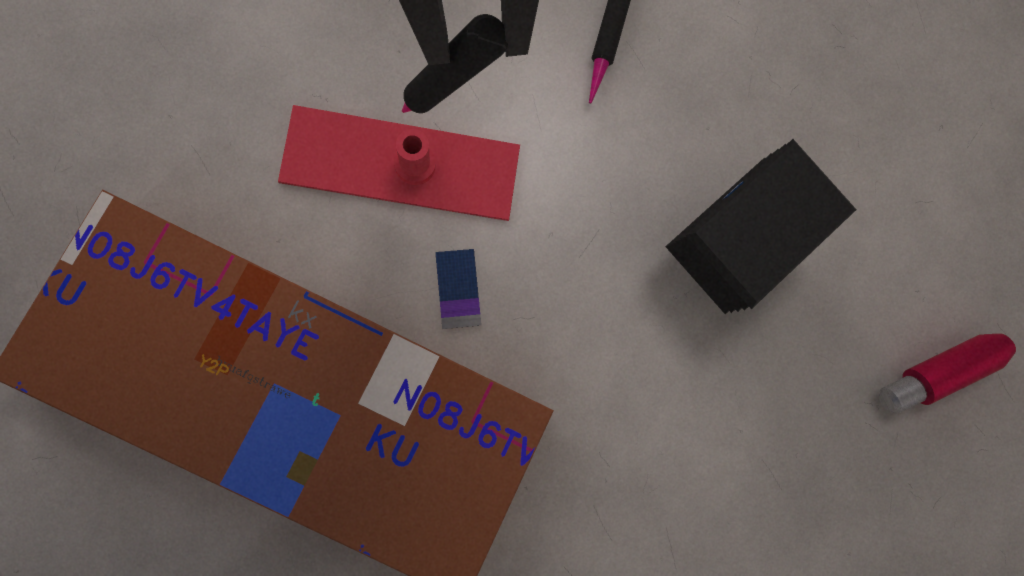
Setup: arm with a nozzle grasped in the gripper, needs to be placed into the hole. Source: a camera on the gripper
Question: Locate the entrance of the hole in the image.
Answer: [412, 144]
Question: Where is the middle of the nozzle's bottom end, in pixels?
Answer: [403, 110]
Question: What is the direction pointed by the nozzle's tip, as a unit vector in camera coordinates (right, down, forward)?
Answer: [-0.38, -0.04, 0.92]
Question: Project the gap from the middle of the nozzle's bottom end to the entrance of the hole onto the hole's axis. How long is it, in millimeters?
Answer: 30 mm
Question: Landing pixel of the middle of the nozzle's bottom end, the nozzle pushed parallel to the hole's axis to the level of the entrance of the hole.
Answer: [408, 145]
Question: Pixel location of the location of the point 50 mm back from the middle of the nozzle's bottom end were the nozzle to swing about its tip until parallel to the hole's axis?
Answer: [389, 21]
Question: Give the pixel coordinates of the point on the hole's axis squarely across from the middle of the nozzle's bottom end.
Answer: [407, 110]
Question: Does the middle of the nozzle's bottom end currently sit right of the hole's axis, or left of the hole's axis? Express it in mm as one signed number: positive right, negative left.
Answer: -1
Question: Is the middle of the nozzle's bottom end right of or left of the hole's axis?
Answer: Left
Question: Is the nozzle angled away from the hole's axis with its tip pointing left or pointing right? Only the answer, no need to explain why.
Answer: Left
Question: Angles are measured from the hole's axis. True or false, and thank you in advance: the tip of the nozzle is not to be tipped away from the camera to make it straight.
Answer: True
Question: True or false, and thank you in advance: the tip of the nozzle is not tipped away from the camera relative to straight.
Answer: False
